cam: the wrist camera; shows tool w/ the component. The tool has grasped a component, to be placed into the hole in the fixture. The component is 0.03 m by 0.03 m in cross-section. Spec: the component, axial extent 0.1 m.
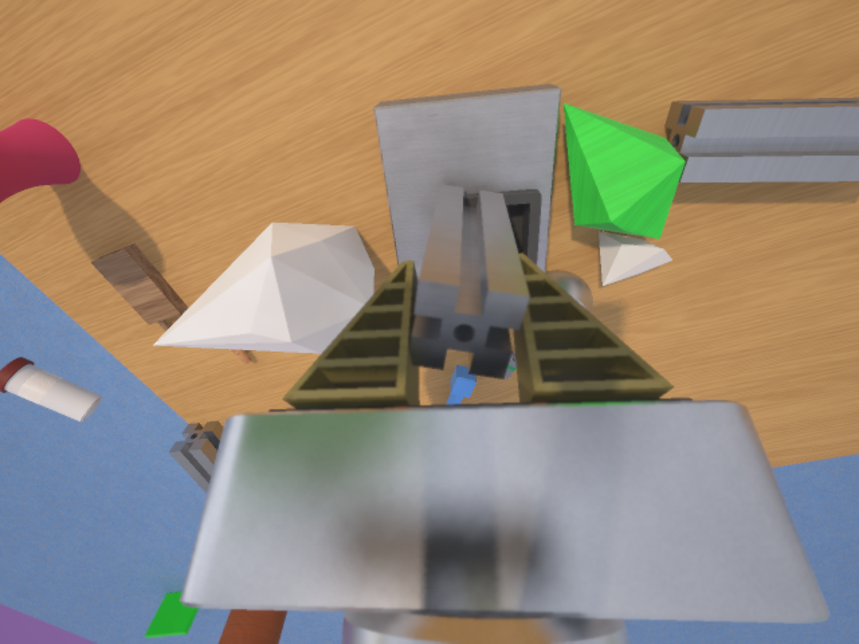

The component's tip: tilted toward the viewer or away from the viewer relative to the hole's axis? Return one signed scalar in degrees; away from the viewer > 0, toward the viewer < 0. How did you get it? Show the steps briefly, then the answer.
If it were straight, the component would be seen about 21° from end-on
It's seen about 19° from end-on
Its back end leans 21 - 19 = 2° toward the viewer, so its tip points away from the viewer
Final answer: 2
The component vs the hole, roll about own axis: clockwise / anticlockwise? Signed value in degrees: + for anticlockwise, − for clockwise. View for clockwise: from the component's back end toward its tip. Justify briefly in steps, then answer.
Across its tip, its midline runs from (436, 214) to (495, 223)
Matched to the hole, that would run from (436, 220) to (496, 217)
So it's rolled about 12° clockwise
Final answer: -12
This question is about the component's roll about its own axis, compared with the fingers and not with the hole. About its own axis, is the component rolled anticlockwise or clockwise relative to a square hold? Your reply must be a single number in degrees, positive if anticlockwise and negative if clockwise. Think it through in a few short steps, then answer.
Across its tip, its midline runs from (436, 214) to (495, 223)
Square in the fingers, that would run from (436, 220) to (496, 217)
So it's rolled about 12° clockwise
Final answer: -12
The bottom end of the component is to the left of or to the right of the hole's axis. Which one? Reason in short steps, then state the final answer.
Tip at (466, 219), hole at (497, 235)
Gap along the axis ≈ 1.2 mm
Pushed straight in, it lands at (466, 218)
Its miss has a component of 28.3 px to the left
Scale that way ≈ 1.99 px/mm
Offset = 28.3 / 1.99 = 14.2 mm
Final answer: Left
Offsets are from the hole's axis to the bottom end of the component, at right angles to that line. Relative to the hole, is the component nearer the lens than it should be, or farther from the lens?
Nearer
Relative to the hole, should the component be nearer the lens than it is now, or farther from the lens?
Farther
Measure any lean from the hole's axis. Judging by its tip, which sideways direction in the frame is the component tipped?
Right
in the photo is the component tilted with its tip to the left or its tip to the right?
right
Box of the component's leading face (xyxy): [432, 184, 502, 250]
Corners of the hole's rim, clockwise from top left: (466, 208), (530, 203), (527, 260), (468, 264)
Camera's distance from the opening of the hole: 20.8 cm
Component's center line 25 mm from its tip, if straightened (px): (467, 239)
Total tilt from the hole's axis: 3 degrees
